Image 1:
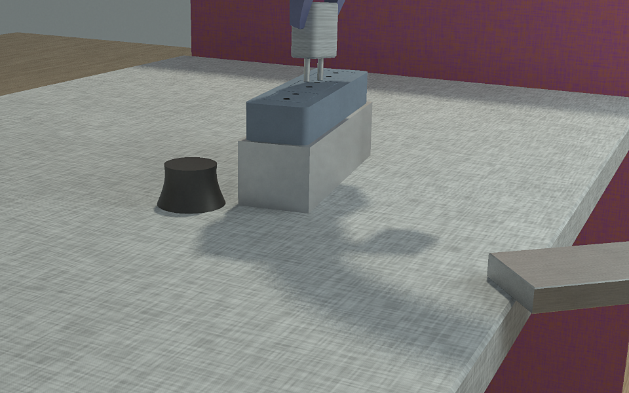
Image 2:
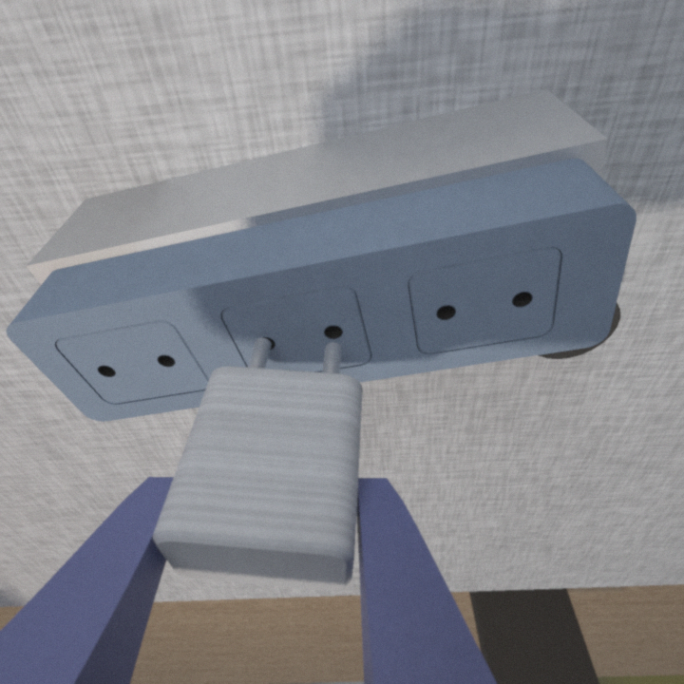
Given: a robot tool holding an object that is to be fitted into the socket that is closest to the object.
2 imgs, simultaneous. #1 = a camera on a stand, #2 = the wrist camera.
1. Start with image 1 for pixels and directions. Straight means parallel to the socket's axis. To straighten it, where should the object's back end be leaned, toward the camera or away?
It should be leaned toward the camera.

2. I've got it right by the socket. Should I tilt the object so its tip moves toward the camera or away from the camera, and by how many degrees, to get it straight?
Tip away from the camera, 5°
